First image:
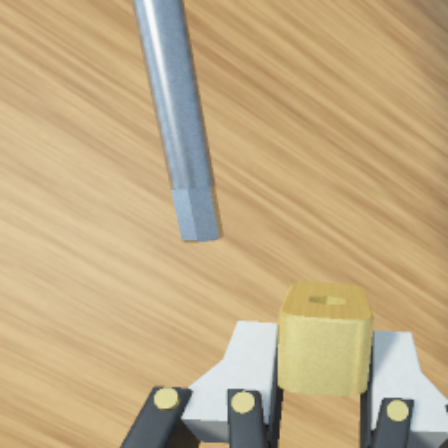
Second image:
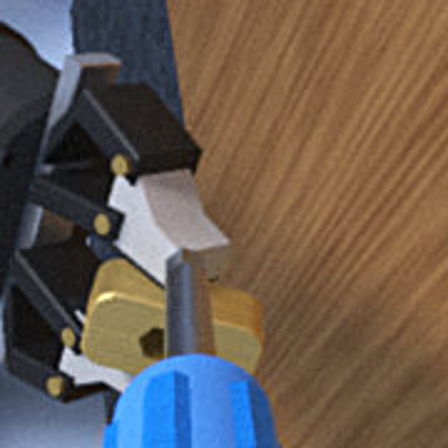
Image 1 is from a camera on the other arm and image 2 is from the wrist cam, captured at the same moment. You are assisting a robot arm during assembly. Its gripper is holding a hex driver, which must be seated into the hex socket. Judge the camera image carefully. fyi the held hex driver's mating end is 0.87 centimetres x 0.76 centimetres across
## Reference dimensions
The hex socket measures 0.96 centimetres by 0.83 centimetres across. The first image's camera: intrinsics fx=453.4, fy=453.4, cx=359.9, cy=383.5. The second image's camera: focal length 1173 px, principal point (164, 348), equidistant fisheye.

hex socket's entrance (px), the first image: (327, 300)
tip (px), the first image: (203, 240)
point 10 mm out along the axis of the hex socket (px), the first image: (329, 254)
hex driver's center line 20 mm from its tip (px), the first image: (182, 131)
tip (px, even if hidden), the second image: (186, 265)
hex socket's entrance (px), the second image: (159, 344)
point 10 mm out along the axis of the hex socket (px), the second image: (157, 369)
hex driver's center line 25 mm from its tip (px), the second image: (188, 314)
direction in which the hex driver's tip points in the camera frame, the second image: [0.00, -0.41, 0.91]
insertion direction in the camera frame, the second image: [0.04, -0.54, 0.84]
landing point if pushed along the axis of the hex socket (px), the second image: (187, 240)
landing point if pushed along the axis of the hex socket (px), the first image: (206, 293)
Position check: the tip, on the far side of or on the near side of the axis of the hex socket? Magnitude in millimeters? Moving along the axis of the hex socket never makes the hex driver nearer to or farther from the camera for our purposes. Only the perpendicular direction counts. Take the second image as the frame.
26 mm to the near side
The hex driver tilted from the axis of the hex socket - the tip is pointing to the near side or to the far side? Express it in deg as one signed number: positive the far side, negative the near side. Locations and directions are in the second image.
8
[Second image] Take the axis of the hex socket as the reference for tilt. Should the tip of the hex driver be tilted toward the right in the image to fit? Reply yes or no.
yes
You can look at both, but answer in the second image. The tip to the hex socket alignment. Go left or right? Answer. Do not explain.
left
